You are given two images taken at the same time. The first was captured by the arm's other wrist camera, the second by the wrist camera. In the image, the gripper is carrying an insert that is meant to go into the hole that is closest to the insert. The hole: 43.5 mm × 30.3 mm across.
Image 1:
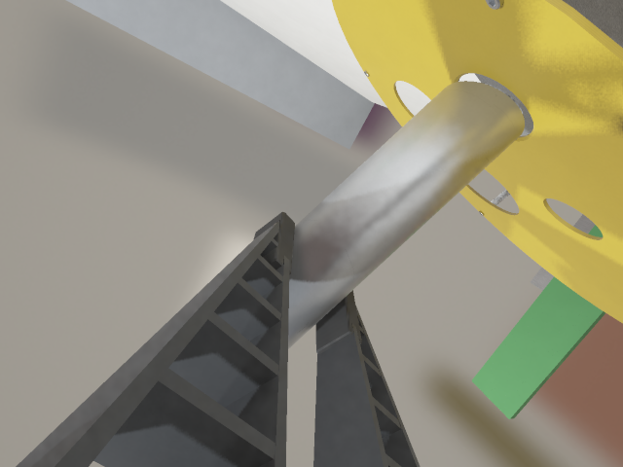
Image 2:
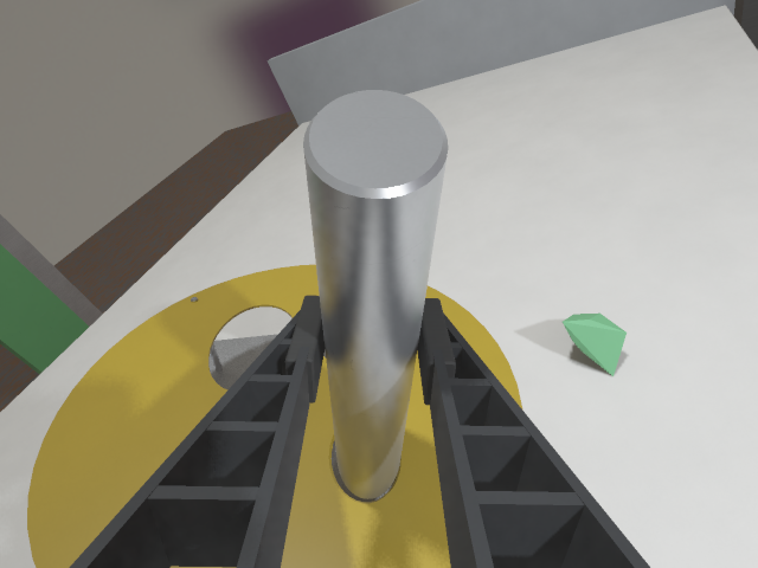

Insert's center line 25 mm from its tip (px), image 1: [428, 158]
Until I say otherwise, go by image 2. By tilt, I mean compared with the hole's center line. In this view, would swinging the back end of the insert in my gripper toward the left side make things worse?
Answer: No
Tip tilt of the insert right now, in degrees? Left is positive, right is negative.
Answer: +3°
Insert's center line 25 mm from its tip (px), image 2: [369, 424]
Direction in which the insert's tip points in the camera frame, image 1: [0.74, -0.68, 0.00]
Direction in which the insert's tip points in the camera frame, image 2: [-0.03, 0.69, 0.72]
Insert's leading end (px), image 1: [479, 111]
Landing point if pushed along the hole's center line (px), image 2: [369, 455]
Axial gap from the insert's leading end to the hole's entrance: 3.8 mm
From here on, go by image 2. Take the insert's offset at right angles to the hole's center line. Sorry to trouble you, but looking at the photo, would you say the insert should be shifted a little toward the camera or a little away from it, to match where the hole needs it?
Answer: away
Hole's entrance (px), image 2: [364, 453]
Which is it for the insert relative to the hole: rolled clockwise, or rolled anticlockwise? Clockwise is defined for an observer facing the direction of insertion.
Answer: Clockwise
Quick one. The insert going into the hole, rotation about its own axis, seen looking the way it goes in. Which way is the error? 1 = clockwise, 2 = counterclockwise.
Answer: 1
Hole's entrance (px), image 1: [489, 108]
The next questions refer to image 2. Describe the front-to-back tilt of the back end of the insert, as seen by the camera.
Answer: Leaning toward the camera
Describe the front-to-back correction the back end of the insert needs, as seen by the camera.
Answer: Leaning away from the camera
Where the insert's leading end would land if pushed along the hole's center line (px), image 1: [487, 104]
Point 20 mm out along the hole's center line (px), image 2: [362, 425]
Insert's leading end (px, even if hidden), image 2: [368, 450]
